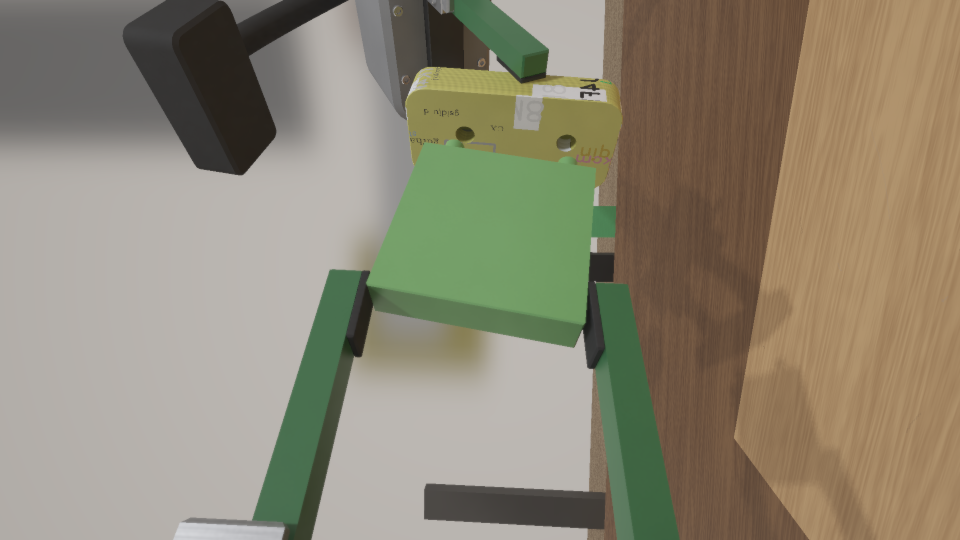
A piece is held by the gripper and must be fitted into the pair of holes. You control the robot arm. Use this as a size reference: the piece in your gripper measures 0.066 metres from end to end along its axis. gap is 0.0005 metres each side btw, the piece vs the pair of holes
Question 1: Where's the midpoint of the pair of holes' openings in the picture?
(515, 139)
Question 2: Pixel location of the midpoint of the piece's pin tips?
(511, 154)
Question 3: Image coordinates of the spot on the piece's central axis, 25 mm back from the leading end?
(498, 205)
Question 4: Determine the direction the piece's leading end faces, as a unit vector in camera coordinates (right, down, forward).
[0.19, -0.79, 0.58]
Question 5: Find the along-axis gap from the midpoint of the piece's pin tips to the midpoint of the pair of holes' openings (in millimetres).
20.9
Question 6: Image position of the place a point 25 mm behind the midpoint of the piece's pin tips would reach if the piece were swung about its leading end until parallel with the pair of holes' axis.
(505, 203)
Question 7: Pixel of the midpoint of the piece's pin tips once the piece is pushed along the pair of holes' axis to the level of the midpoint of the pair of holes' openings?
(514, 120)
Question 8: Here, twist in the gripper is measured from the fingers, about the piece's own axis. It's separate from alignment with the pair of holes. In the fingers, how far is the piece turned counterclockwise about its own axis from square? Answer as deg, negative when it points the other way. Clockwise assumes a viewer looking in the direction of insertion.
0
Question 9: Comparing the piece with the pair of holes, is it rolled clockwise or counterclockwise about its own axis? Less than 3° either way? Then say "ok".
ok
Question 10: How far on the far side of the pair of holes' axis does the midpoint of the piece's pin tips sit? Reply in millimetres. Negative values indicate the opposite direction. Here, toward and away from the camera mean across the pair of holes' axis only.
-8.1
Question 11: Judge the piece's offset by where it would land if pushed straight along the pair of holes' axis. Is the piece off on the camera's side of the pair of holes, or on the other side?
the camera's side
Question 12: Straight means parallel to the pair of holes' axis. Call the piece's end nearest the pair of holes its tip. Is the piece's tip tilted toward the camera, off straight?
Yes.
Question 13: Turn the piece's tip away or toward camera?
away
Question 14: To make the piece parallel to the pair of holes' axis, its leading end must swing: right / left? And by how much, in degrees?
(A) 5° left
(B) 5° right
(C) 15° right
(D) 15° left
A
